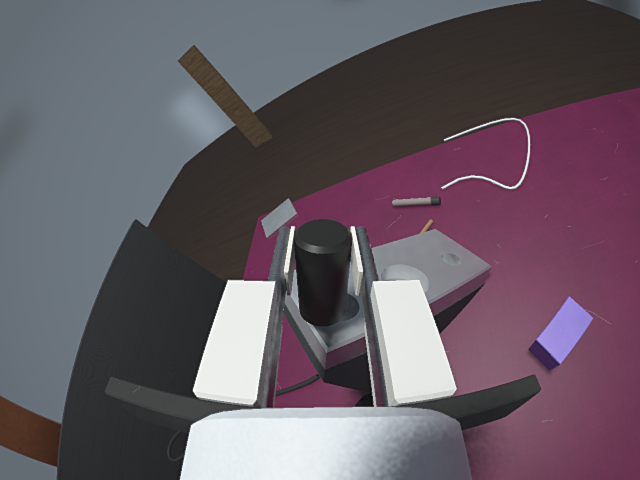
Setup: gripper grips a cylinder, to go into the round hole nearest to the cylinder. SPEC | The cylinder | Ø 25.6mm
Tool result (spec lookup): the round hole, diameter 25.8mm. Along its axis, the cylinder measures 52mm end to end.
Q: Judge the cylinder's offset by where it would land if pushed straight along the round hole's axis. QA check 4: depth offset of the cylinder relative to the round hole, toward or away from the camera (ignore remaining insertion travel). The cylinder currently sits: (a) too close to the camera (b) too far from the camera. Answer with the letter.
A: a

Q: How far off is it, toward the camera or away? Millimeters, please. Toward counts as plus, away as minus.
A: +13.1 mm

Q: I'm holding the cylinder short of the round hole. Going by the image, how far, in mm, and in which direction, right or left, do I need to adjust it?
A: 9.2 mm, right

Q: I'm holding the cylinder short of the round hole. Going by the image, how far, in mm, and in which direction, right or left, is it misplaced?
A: 9.2 mm, left

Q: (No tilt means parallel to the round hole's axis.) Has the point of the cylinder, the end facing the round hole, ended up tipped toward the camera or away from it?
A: Away from it

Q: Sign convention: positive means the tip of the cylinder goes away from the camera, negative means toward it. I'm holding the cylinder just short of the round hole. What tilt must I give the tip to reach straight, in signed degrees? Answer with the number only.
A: -4

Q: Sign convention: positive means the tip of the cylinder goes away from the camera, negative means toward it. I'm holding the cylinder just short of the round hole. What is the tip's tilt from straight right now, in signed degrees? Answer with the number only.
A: 4
